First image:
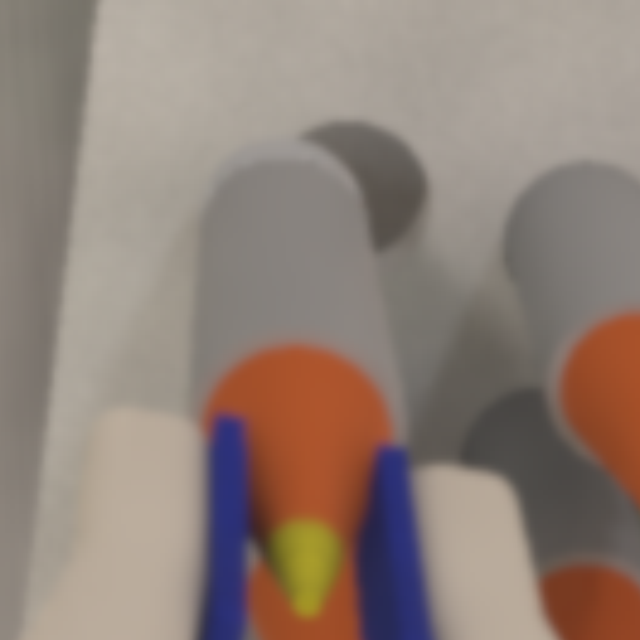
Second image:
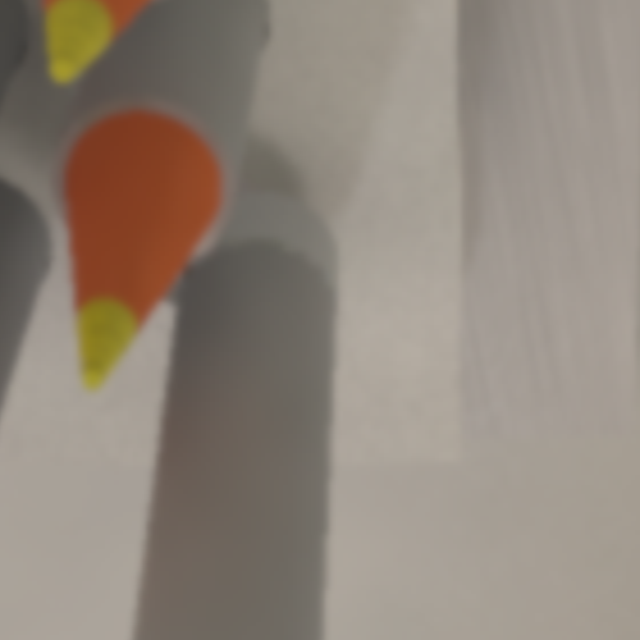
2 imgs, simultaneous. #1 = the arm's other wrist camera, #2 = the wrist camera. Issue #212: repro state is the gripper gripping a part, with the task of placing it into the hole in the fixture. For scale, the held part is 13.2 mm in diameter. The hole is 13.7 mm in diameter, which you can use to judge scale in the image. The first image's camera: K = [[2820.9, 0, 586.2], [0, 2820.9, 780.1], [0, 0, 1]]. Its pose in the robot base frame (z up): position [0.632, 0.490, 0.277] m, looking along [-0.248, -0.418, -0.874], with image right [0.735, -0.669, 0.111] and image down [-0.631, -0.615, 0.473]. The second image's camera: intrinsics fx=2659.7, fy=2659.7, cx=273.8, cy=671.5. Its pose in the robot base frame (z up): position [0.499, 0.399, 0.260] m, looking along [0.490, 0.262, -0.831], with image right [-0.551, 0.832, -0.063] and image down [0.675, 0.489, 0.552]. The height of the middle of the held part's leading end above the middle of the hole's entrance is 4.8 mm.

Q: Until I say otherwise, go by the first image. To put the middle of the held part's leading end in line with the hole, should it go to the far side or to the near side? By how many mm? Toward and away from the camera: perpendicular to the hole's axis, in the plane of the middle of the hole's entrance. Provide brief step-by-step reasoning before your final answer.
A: The first image: leading end at x=282, y=217, hole at x=348, y=202
The second image: leading end at x=261, y=255, hole at x=202, y=240
Let g be the gap along the axis, d the offset away from the first image's camera, and s the offset to the right in the first image
s ≈ -5.4 mm
In the first image it looks 0.6 mm out along the axis: 0.29 g + 0.96 d + 0.04 s = 0.6
In the second image it looks 0.2 mm out along the axis: 0.42 g - 0.8 d + 0.43 s = 0.2
Solving: g = 4.8 mm, d = -0.6 mm
So: Far side, 0.6 mm

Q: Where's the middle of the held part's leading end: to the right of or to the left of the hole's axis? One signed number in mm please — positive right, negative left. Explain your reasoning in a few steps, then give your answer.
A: Leading end at x=282, y=217, hole at x=348, y=202
Gap along the axis ≈ 4.8 mm
Pushed straight in, it lands at x=281, y=200
Its miss has a component of 66.5 px left
Scale that way ≈ 12.21 px/mm
Offset = 66.5 / 12.21 = 5.4 mm
So: -5.4

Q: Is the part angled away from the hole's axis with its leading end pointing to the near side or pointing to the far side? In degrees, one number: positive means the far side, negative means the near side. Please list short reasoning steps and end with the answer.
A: If it were straight, the part would be seen about 17° from end-on
It's seen about 11° from end-on
Its rear end leans 17 - 11 = 6° to the near side, so its leading end points to the far side
So: +6
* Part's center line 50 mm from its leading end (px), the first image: x=292, y=373
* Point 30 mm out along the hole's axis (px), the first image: x=363, y=323
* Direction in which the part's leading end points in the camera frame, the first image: [-0.11, -0.38, 0.92]
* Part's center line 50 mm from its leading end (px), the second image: x=229, y=621
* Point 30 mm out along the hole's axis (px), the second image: x=169, y=404
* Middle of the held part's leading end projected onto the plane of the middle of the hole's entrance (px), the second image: x=265, y=232

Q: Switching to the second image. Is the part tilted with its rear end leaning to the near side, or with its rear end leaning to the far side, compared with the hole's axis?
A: Far side

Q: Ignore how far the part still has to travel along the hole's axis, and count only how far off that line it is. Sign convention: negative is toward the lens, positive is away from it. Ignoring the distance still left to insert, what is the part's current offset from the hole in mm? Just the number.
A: -1.9

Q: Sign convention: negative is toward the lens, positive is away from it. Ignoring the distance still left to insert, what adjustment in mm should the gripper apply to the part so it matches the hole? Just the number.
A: 1.9

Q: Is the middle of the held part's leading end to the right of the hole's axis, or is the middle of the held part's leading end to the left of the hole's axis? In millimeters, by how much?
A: Right, 5.1 mm
